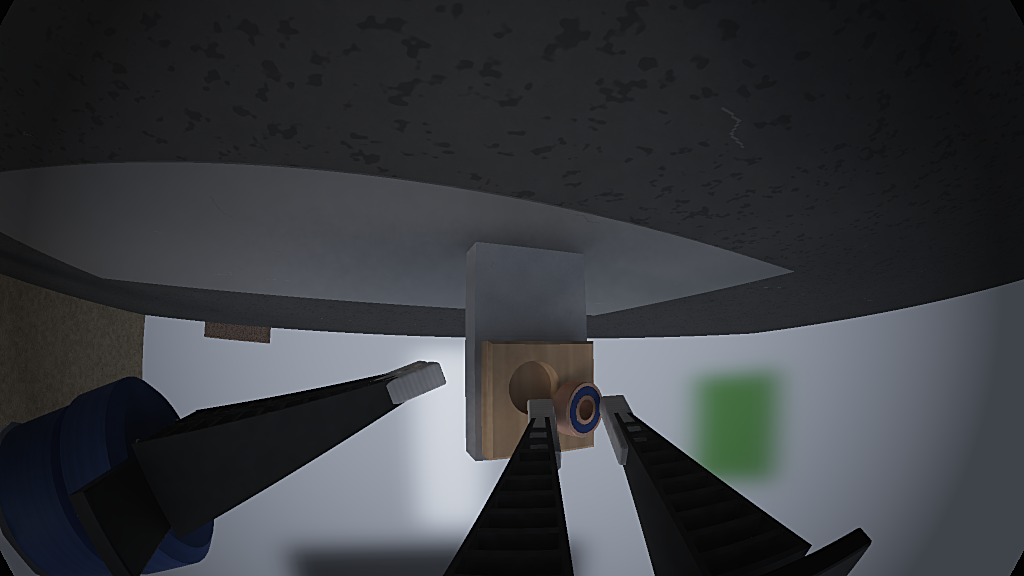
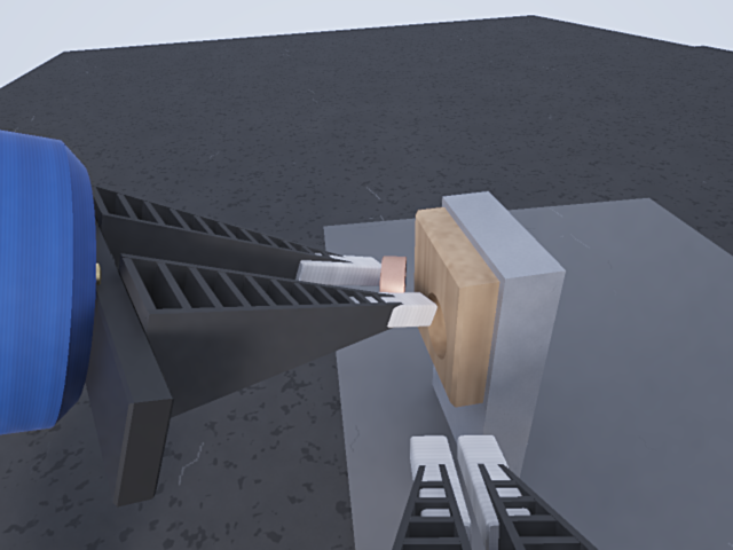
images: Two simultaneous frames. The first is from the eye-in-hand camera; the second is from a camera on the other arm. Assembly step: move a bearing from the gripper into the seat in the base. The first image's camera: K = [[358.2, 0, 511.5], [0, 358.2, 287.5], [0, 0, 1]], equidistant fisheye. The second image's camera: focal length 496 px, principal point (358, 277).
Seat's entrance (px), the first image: (535, 388)
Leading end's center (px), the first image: (571, 407)
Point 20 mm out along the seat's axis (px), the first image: (559, 392)
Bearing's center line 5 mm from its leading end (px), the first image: (581, 409)
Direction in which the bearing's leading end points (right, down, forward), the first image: [-0.61, 0.14, 0.78]
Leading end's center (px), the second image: (404, 288)
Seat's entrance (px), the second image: (436, 325)
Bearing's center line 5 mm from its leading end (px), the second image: (389, 287)
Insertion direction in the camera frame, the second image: [0.98, -0.13, 0.12]
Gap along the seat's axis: 7.4 mm
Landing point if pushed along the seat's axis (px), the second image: (426, 285)
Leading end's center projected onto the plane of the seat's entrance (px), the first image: (562, 405)
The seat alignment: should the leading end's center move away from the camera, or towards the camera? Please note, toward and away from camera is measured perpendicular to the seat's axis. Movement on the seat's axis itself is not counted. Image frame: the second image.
Towards
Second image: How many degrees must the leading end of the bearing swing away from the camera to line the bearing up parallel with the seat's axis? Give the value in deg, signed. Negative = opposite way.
13
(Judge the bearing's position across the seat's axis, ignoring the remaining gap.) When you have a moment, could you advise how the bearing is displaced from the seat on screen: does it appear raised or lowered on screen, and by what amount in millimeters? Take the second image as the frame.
Raised, 13.5 mm
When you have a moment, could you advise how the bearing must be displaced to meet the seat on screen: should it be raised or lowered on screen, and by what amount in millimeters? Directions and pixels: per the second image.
Lowered, 13.5 mm
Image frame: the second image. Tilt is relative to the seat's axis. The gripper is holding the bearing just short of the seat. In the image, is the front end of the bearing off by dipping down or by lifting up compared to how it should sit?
down
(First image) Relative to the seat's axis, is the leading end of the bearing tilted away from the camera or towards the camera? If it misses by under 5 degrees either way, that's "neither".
Towards
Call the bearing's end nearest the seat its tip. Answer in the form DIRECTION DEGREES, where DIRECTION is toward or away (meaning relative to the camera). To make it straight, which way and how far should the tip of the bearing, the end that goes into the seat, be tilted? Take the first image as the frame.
away 17
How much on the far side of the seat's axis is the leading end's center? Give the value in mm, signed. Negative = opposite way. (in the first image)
13.4
